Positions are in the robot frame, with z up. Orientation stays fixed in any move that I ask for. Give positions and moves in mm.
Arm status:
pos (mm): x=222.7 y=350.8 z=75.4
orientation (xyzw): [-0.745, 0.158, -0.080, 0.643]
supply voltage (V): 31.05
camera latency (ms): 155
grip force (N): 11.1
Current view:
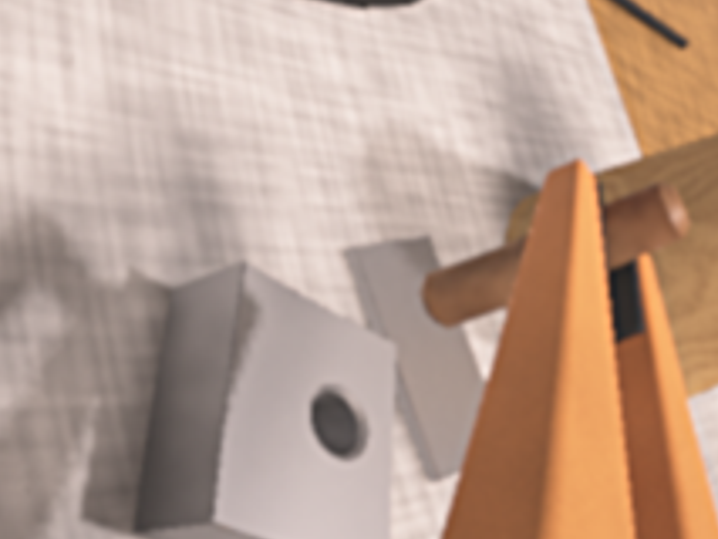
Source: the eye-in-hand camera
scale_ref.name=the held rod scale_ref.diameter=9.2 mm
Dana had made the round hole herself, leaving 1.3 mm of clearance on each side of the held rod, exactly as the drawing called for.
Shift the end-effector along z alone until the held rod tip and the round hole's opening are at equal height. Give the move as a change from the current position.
x=0.0 y=0.0 z=-29.7
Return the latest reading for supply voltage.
31.05 V
